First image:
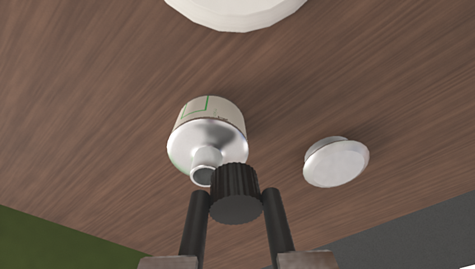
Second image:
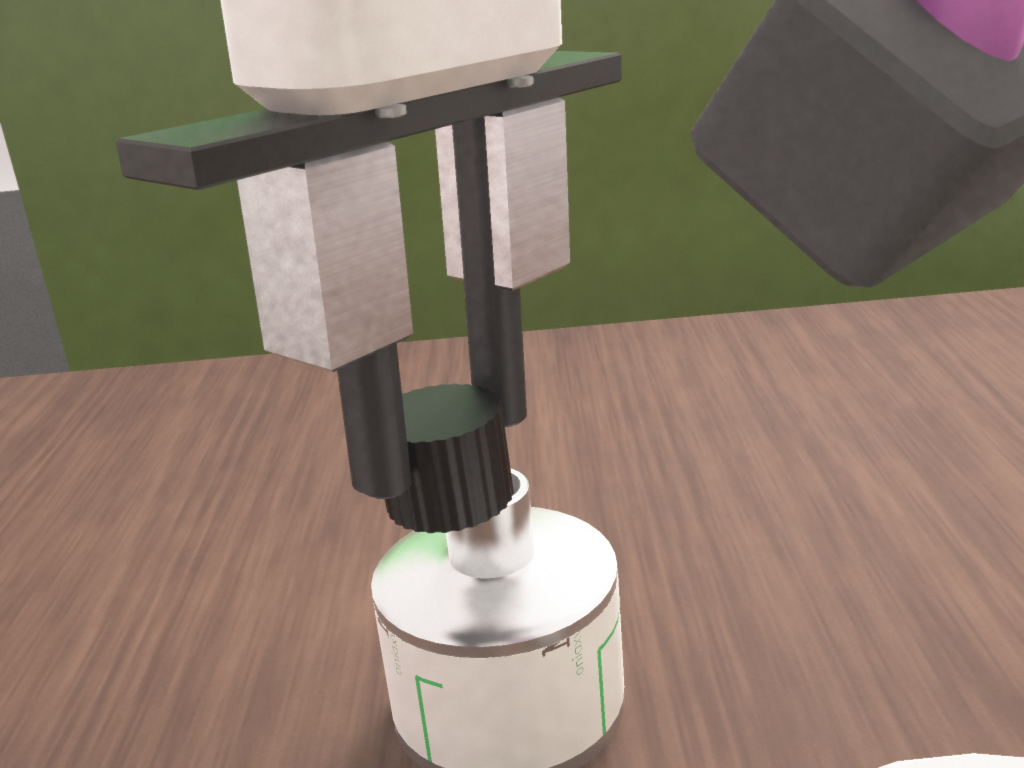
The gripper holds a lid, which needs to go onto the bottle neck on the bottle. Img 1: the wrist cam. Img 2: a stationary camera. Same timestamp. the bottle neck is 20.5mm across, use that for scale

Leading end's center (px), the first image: (234, 178)
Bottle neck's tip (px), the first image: (206, 176)
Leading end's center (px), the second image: (450, 498)
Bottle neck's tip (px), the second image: (484, 486)
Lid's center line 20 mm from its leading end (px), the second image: (436, 414)
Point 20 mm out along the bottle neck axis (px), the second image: (475, 408)
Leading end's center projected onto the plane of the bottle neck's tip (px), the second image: (454, 528)
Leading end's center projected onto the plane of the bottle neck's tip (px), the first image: (233, 168)
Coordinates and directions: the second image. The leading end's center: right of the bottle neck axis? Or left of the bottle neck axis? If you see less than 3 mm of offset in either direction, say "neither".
Left
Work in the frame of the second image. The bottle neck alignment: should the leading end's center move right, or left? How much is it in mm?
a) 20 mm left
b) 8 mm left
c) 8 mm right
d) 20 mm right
c
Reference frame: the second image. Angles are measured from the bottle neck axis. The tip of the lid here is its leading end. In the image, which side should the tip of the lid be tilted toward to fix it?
Left
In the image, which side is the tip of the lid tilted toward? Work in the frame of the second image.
Right
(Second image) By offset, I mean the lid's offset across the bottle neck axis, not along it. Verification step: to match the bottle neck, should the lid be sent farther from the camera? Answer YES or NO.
YES
